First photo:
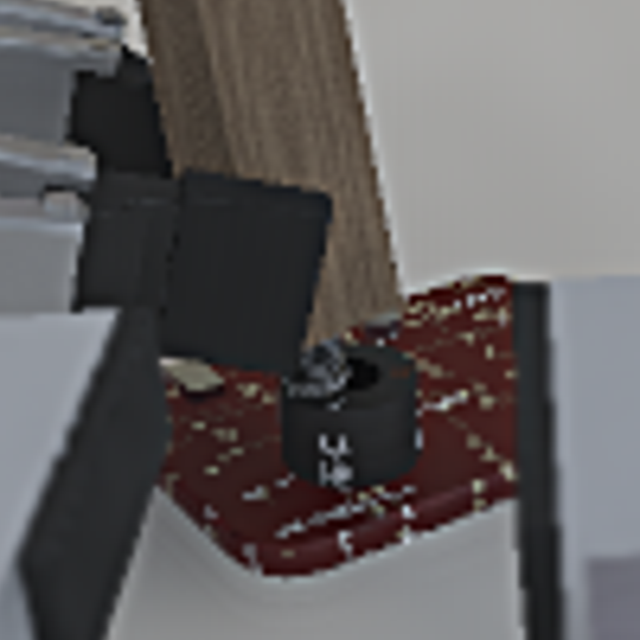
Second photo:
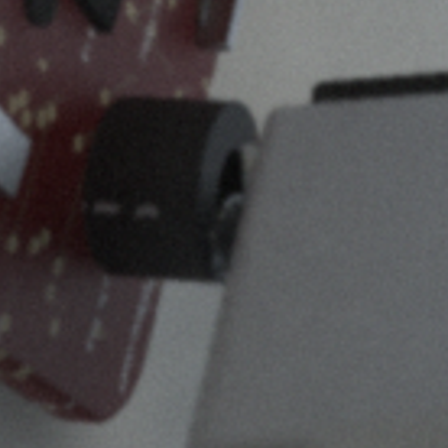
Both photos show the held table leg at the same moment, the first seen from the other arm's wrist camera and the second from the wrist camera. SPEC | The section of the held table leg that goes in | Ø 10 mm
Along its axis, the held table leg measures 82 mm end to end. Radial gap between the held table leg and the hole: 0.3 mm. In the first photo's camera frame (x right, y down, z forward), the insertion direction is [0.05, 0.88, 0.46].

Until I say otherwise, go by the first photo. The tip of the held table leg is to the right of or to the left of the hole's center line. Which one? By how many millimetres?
4.7 mm left
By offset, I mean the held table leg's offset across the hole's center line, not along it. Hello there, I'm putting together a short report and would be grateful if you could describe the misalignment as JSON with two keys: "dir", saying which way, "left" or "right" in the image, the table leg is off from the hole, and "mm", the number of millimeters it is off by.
{"dir": "left", "mm": 4.7}
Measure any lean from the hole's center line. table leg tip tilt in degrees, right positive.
8
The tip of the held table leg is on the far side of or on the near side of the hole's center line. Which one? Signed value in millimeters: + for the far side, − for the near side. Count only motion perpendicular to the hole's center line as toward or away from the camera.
-2.8
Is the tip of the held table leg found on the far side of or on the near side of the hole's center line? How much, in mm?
2.8 mm to the near side
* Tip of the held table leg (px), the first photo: (317, 381)
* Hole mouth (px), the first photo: (348, 374)
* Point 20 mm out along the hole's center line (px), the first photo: (343, 257)
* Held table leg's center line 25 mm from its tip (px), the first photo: (287, 234)
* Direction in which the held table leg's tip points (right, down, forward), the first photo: [0.18, 0.87, 0.46]
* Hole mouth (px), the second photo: (232, 192)
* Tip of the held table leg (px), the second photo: (229, 235)
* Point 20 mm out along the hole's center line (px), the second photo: (396, 203)
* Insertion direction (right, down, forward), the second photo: [-0.98, -0.05, 0.18]
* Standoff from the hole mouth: 0.7 mm
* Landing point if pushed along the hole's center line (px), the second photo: (223, 235)
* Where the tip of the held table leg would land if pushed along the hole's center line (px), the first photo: (318, 385)
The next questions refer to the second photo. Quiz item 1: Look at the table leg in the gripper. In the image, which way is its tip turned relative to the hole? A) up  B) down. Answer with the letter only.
A
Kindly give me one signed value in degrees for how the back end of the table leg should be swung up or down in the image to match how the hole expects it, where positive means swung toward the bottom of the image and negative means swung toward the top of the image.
-5°
